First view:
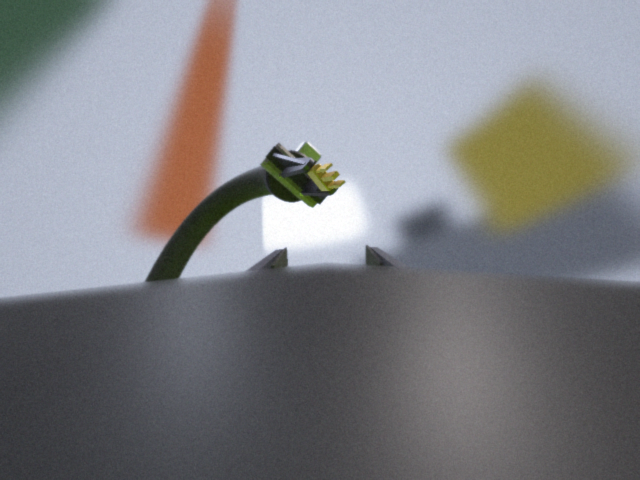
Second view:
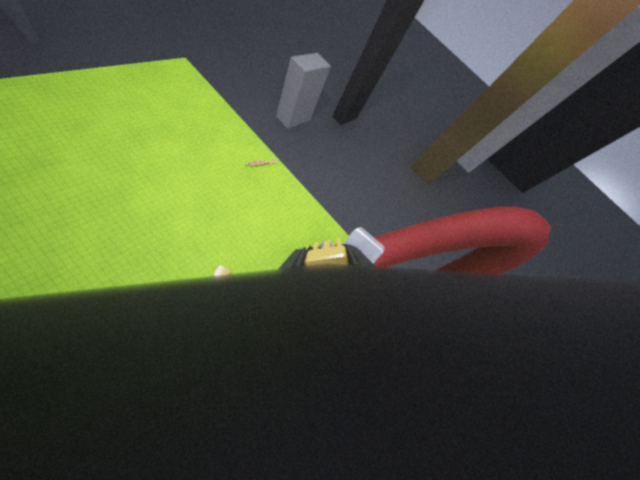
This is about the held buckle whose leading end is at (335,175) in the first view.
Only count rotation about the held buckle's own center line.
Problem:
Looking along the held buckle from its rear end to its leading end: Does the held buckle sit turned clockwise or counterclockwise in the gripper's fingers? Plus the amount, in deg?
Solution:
counterclockwise, 8°

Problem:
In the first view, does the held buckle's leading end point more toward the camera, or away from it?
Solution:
toward

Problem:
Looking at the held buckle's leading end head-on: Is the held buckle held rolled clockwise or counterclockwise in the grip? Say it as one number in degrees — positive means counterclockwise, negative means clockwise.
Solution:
-8

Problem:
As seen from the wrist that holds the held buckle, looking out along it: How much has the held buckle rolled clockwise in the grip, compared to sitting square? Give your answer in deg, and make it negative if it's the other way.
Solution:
-8
